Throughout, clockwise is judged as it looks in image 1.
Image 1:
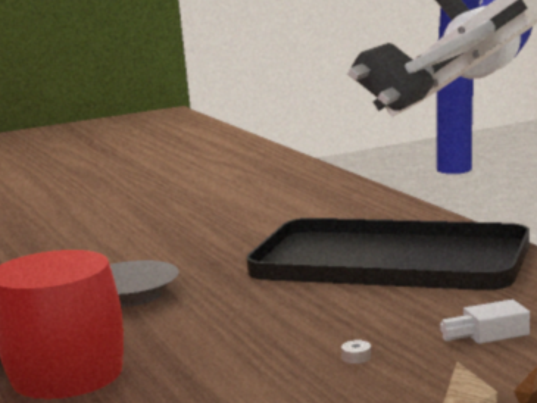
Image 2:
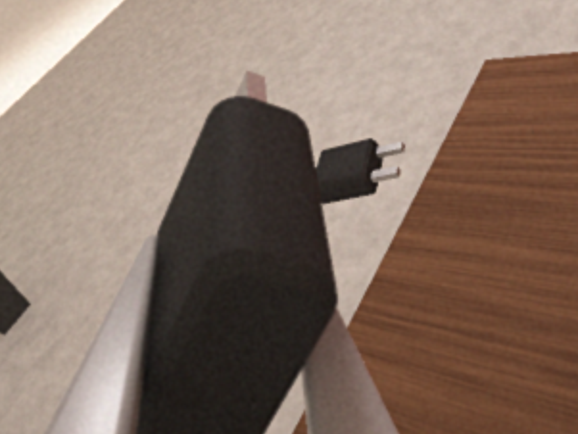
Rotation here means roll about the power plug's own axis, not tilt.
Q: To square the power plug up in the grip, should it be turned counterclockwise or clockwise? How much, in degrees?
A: Clockwise, 21°
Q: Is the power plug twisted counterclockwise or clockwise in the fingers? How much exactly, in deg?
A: Counterclockwise, 21°
